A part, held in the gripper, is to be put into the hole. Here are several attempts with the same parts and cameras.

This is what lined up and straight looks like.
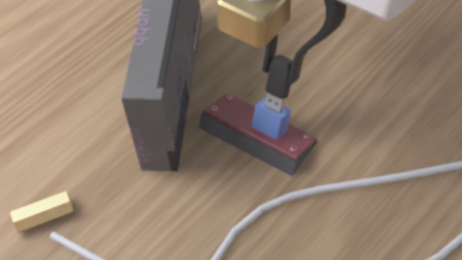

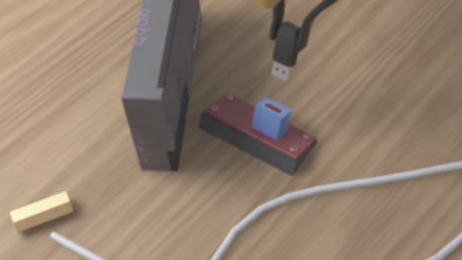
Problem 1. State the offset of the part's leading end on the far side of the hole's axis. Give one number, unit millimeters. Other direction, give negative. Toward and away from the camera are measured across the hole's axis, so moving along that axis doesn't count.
0.0

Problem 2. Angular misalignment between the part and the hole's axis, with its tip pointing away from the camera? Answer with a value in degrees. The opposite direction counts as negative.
0

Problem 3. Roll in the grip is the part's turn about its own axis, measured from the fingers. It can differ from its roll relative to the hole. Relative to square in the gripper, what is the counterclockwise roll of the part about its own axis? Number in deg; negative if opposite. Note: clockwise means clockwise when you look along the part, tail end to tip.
0

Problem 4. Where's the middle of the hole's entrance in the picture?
(273, 107)

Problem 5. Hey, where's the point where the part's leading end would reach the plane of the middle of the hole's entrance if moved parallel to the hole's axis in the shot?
(274, 107)

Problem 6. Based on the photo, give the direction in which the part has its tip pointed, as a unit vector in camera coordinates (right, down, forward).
[-0.22, 0.84, 0.50]

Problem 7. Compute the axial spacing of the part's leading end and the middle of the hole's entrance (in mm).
25.4

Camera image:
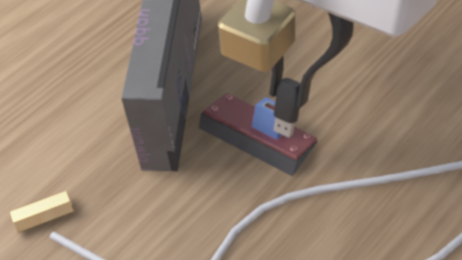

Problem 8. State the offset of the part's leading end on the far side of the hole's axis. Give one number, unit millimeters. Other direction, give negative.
-25.9

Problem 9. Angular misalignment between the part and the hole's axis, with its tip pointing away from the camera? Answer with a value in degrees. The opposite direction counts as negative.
-1

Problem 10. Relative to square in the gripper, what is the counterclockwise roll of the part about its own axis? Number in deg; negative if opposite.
0

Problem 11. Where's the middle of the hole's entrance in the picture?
(273, 107)

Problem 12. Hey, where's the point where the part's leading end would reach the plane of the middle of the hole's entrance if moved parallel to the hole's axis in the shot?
(282, 133)

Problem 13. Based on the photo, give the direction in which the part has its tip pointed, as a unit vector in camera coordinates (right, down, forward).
[-0.17, 0.86, 0.49]

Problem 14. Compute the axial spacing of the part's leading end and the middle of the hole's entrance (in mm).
0.4

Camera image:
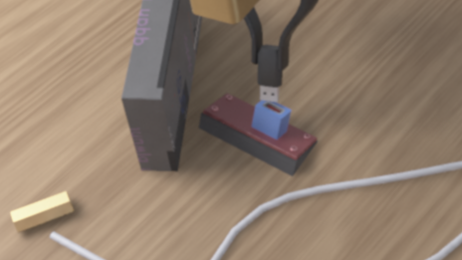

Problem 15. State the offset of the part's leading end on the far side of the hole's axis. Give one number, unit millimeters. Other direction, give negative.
2.7

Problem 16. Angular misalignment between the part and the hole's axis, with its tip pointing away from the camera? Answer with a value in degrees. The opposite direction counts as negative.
-5

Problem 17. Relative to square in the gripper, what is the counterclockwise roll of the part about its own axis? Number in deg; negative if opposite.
17

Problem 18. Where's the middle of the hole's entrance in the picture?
(273, 107)

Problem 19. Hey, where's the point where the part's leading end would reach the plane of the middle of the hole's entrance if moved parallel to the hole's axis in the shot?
(268, 104)

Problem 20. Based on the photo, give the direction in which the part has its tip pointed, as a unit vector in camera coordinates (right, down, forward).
[-0.06, 0.90, 0.43]

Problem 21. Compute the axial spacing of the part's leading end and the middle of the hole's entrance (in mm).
3.8

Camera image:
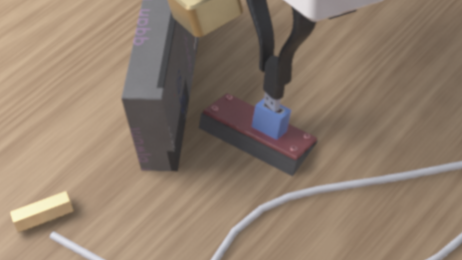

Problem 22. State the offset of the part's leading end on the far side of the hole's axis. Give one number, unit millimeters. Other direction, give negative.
0.6

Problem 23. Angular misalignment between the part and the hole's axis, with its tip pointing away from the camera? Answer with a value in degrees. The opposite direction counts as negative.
7

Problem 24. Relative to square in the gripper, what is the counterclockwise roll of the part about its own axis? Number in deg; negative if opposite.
3

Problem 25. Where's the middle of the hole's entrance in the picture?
(273, 107)

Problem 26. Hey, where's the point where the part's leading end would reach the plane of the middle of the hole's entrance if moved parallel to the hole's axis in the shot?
(271, 106)

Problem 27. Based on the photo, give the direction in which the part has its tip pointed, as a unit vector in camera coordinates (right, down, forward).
[-0.15, 0.78, 0.61]

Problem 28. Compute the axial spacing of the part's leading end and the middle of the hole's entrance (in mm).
0.7

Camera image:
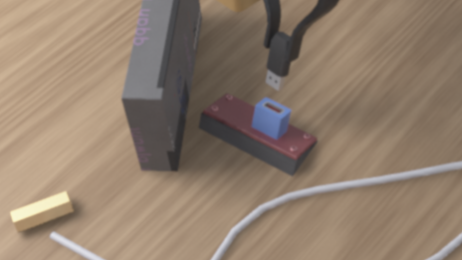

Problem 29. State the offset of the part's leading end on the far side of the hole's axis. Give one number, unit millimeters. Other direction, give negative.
3.4

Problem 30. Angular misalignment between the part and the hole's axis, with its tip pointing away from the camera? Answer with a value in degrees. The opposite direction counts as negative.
0

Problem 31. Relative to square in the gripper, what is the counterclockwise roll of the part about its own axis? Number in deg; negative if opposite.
0

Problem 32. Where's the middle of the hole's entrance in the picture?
(273, 107)

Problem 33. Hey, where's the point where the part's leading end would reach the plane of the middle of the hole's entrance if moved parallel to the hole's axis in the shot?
(270, 104)

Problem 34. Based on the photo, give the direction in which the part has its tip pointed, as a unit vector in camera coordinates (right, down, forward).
[-0.22, 0.84, 0.50]

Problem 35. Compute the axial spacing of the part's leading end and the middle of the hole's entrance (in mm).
15.1

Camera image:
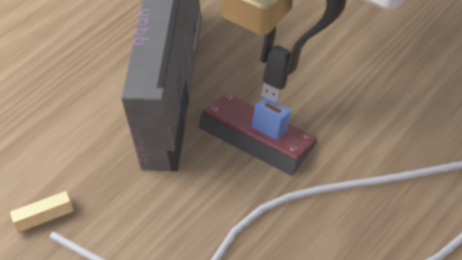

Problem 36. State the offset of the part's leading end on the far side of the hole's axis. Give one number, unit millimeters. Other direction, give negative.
6.3

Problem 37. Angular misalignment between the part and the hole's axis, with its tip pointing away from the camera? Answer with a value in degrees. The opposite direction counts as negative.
-1

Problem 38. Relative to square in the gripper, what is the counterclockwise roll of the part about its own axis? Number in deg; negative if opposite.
0

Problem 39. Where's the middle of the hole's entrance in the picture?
(273, 107)

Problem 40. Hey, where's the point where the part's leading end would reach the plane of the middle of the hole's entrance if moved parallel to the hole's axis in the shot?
(269, 101)

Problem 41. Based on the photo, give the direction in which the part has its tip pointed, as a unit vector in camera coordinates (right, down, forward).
[-0.25, 0.84, 0.48]

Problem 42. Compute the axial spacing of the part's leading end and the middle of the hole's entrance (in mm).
2.8

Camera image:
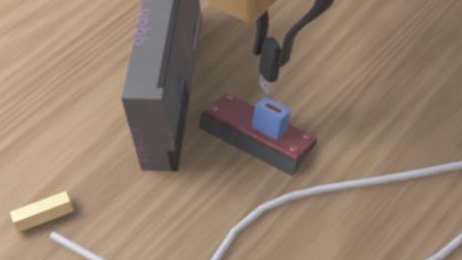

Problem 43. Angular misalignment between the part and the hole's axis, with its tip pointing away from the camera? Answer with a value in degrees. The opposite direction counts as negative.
7

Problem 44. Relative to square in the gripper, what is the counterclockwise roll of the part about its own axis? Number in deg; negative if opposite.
-32

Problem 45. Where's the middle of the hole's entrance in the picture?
(273, 107)

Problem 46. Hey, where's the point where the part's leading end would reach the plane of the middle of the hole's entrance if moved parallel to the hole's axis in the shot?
(262, 105)

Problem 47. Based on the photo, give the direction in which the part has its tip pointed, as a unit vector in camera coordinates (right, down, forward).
[-0.17, 0.77, 0.61]

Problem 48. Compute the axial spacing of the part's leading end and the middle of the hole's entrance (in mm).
14.0
